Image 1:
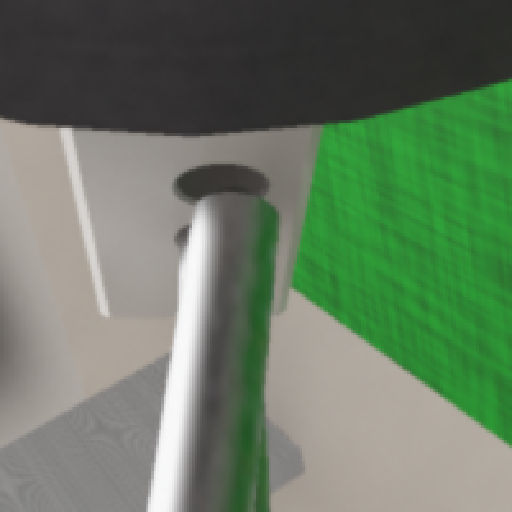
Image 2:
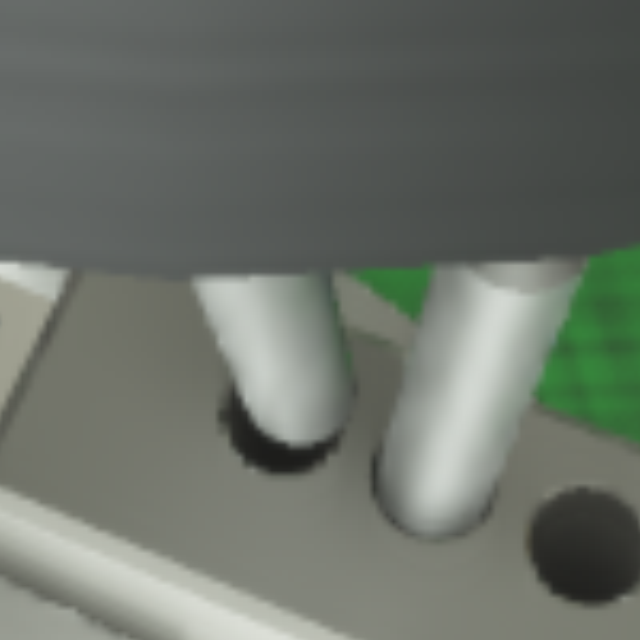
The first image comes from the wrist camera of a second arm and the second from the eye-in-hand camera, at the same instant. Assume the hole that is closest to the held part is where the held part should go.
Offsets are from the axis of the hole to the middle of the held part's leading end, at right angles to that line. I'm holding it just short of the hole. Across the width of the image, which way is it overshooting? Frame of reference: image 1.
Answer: To the right.

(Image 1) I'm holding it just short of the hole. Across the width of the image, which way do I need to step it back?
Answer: To the left.

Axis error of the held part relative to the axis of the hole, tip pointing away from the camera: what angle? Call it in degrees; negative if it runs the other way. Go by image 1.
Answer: 5

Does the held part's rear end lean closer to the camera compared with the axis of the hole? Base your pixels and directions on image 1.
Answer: yes

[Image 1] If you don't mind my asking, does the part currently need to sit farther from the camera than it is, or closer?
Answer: closer

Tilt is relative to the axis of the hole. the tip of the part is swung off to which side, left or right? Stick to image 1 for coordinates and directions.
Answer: right

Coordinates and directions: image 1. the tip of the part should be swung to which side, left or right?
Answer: left
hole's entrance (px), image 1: x=220, y=187
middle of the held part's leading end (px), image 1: x=238, y=202
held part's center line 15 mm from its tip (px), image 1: x=219, y=358
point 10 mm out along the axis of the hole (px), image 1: x=223, y=290
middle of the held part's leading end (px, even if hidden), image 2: x=302, y=393
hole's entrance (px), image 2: x=283, y=415
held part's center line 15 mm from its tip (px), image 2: x=283, y=338
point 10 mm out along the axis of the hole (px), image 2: x=290, y=367
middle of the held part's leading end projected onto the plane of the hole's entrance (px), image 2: x=301, y=399
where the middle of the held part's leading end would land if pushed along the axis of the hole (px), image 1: x=238, y=190

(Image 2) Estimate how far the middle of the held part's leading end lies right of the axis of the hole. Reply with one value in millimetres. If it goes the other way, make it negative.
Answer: 1.1
